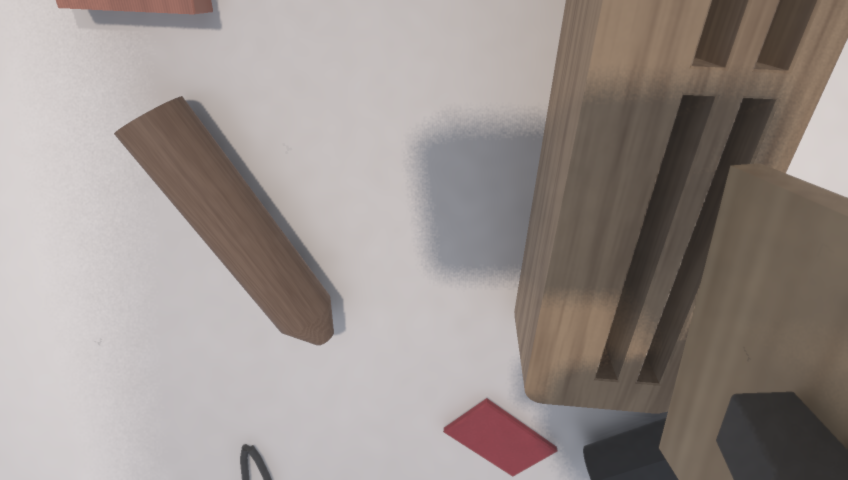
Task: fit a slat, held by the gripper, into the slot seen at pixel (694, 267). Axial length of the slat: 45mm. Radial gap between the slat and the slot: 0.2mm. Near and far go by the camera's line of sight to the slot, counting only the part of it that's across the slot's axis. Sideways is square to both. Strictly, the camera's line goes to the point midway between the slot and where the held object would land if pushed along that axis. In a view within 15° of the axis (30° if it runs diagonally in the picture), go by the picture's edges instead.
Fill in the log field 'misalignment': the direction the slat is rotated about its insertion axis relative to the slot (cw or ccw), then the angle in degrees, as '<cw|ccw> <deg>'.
ccw 5
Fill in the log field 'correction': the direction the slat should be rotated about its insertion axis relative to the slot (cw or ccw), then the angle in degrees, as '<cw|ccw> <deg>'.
cw 5
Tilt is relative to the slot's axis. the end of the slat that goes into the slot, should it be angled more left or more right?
right
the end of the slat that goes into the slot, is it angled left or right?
left
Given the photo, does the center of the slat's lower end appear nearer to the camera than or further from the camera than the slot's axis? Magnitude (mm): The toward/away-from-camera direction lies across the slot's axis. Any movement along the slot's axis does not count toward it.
further, 6 mm
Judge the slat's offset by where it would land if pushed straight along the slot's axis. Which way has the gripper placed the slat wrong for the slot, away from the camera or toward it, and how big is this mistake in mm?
Away from the camera, 6 mm.
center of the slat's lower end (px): x=700, y=328
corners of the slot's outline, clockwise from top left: x=744, y=98, x=777, y=99, x=660, y=384, x=637, y=382
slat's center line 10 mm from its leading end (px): x=736, y=364
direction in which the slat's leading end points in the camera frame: [-0.07, -0.45, 0.89]
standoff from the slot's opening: 9 mm
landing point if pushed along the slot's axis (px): x=681, y=300
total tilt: 9°
